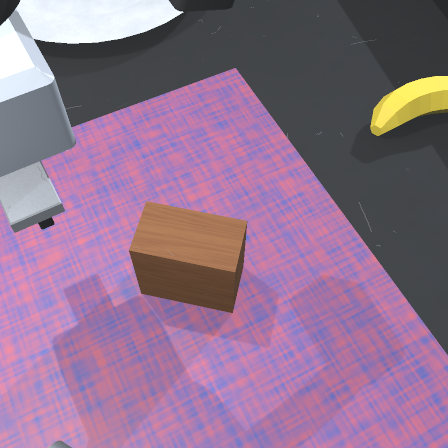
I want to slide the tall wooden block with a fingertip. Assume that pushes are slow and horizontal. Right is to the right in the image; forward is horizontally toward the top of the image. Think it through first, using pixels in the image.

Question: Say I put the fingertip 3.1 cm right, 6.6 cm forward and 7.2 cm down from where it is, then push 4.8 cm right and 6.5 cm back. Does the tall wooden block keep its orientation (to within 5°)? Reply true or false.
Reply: Center of mass: (191, 259)
Path: (129, 190) to (194, 272)
The line of the push goes through the center of mass.
The fingertip meets that side 49° from head-on, so it slides along it, and the force ends up right of the center of mass.
That turns it counterclockwise.
Answer: false
